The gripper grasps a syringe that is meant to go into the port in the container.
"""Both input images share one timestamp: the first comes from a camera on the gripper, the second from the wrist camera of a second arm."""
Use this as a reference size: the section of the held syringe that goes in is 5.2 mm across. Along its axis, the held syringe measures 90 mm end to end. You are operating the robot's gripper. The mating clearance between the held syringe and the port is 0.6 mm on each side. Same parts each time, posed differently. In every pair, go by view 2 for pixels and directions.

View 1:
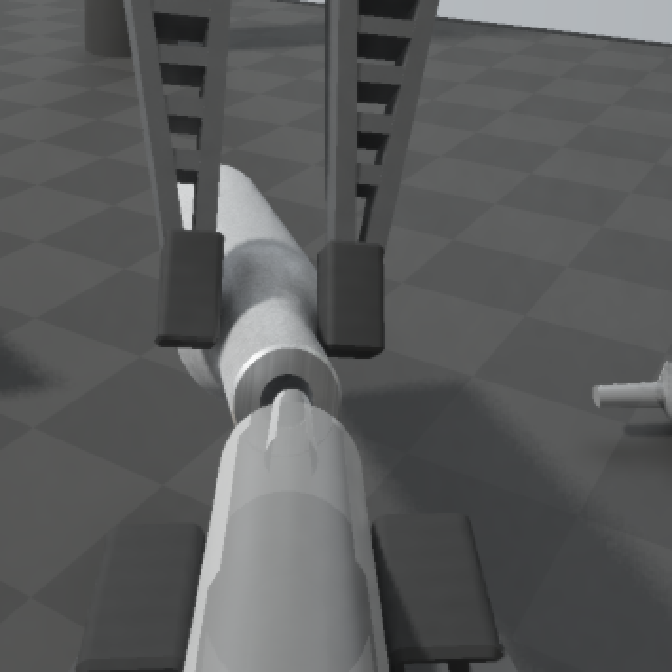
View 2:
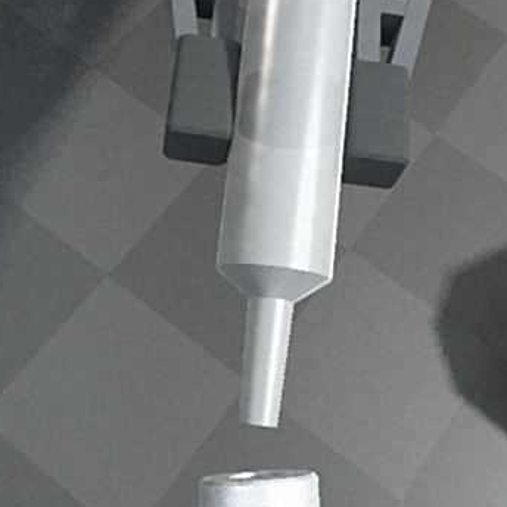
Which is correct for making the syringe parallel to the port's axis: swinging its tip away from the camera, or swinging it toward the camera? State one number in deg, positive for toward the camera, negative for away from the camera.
0

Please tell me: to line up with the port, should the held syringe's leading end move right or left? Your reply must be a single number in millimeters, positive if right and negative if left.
0

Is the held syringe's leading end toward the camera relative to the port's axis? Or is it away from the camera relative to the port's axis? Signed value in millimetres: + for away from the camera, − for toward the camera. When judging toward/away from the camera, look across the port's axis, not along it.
-1
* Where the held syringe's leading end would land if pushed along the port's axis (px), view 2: (260, 476)

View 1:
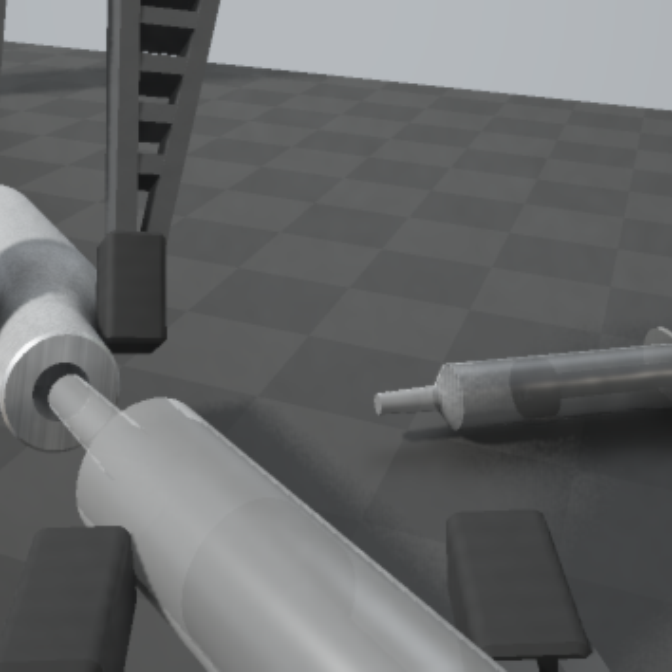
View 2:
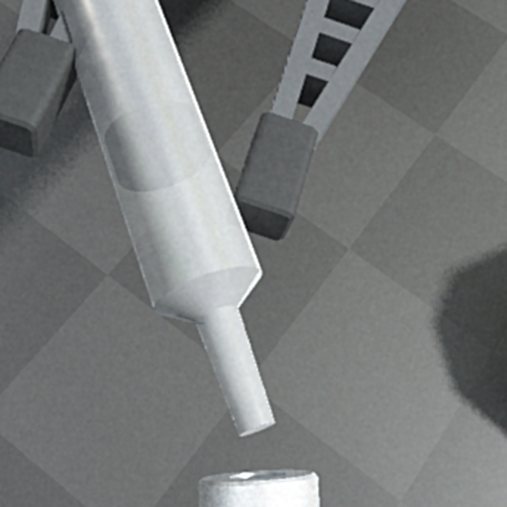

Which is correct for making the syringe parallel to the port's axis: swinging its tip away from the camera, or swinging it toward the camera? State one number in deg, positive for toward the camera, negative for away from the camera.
-9

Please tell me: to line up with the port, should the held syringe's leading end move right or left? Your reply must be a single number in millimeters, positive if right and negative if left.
0

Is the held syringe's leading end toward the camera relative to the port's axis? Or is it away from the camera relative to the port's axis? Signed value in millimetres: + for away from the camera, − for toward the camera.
-1
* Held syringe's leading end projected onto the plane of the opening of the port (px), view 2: (259, 476)

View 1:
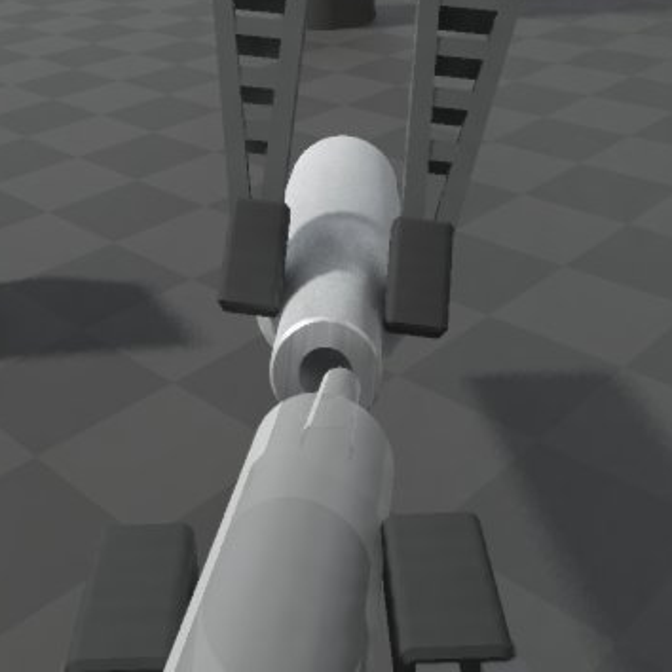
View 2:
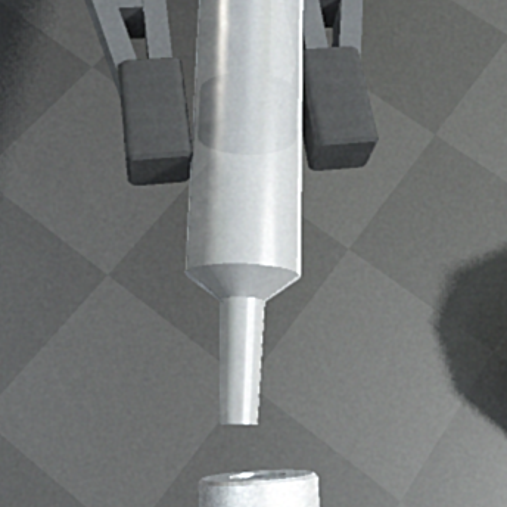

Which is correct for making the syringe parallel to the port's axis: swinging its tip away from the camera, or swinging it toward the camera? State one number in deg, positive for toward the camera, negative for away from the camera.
-3

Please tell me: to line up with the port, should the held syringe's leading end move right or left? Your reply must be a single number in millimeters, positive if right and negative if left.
2

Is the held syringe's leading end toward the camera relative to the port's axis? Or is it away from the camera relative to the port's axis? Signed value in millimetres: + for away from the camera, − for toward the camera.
-1
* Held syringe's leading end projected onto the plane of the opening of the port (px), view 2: (241, 477)
